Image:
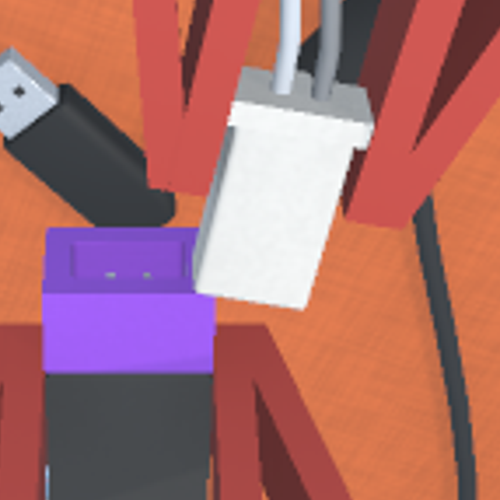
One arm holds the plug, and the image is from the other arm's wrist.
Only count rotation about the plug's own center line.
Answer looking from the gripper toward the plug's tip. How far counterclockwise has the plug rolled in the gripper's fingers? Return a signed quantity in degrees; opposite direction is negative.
0

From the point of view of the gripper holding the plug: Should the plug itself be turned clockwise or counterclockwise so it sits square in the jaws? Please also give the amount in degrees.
0 deg
